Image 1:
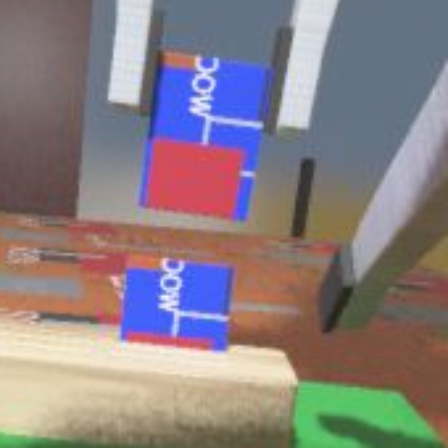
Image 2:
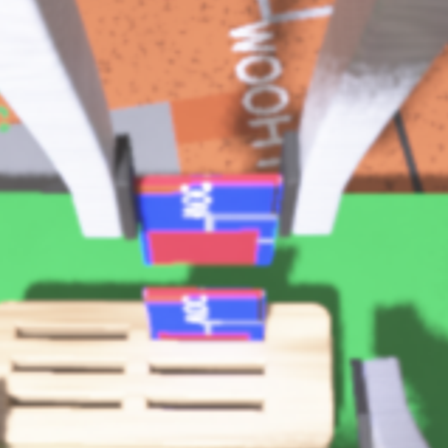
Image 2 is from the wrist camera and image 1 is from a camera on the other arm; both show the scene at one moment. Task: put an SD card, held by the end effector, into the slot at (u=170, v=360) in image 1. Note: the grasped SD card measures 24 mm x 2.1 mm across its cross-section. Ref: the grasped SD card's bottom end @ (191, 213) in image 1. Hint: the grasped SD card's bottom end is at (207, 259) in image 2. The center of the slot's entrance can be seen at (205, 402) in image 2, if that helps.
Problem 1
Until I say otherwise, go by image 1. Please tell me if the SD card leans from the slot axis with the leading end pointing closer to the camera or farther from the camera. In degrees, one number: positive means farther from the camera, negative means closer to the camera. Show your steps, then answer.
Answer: If it were straight, the SD card would be seen about 87° from end-on
It's seen about 81° from end-on
Its top leans 87 - 81 = 6° closer to the camera, so its leading end points farther from the camera
Answer: 6
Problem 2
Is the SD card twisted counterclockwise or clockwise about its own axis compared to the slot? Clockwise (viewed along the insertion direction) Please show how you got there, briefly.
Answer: Across its leading end, its midline runs from (138, 206) to (245, 220)
Matched to the slot, that would run from (138, 205) to (245, 221)
So it's rolled about 2° counterclockwise
Answer: Counterclockwise
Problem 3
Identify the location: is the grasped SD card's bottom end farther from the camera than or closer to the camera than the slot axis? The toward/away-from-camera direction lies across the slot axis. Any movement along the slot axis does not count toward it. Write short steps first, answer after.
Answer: Image 1: leading end at (191, 213), slot at (170, 360)
Image 2: leading end at (207, 259), slot at (205, 402)
Let g be the gap along the axis, d the offset away from image 1's camera, and s the offset to the right in image 1
s ≈ 1.2 mm
In image 1 it looks 33.1 mm out along the axis: 0.97 g + 0.23 d = 33.1
In image 2 it looks 27.1 mm out along the axis: 0.36 g + 0.92 d - 0.14 s = 27.1
Solving: g = 29.9 mm, d = 18.0 mm
Answer: Farther
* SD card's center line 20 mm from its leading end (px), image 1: (206, 119)
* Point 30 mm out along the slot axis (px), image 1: (186, 217)
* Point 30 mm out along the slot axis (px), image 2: (198, 344)
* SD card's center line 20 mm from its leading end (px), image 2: (207, 213)
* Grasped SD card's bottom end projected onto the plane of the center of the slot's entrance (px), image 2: (213, 325)
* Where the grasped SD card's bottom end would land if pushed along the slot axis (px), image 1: (177, 343)
